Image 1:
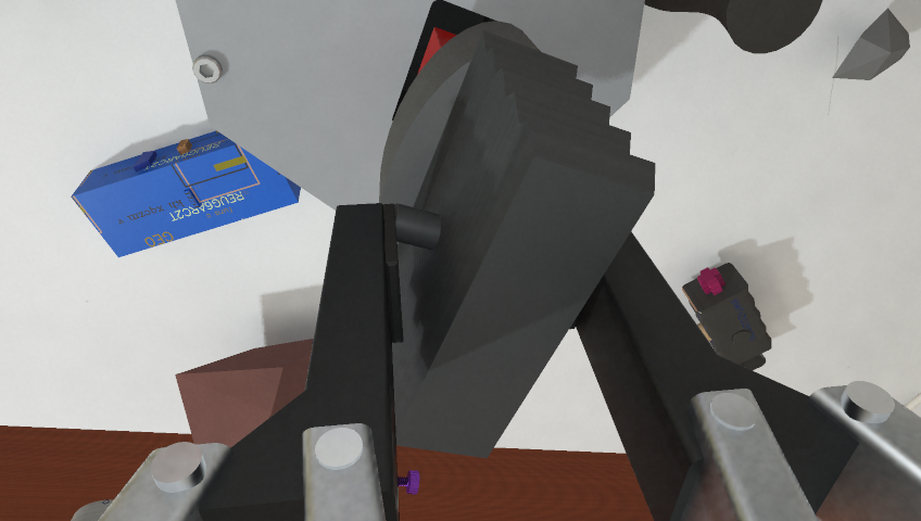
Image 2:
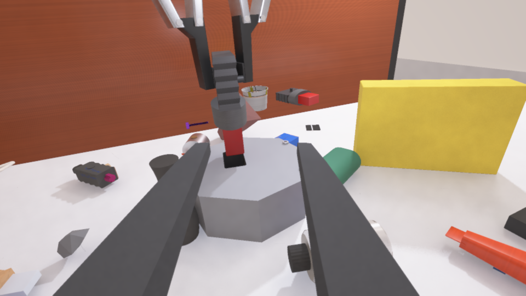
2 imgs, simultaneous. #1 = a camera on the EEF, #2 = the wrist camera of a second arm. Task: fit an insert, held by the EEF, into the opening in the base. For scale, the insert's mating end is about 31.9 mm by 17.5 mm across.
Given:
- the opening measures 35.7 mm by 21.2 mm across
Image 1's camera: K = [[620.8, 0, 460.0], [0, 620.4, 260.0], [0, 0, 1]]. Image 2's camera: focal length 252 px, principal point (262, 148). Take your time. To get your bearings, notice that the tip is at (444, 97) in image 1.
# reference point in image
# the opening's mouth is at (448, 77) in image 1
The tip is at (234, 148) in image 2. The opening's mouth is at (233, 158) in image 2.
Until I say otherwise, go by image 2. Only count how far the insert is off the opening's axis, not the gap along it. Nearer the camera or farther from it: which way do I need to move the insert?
Nearer the camera.
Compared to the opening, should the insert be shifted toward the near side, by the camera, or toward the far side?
Toward the near side, 2.1 mm.
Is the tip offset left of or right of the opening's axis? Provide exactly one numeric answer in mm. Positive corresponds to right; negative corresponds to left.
1.4
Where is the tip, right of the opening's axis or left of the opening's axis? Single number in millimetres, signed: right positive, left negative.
1.4
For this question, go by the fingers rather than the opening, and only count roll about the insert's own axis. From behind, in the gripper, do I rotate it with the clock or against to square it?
against
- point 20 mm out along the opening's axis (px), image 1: (456, 106)
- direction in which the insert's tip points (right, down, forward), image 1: [-0.12, -0.59, 0.80]
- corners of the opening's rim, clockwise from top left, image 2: (222, 152), (242, 149), (246, 165), (224, 168)
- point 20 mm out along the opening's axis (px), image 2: (231, 140)
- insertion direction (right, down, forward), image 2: [0.06, 0.90, 0.44]
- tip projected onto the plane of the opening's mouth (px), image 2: (235, 157)
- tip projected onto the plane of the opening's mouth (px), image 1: (440, 82)
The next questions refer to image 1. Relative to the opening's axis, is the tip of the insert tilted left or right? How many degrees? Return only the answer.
0.0°
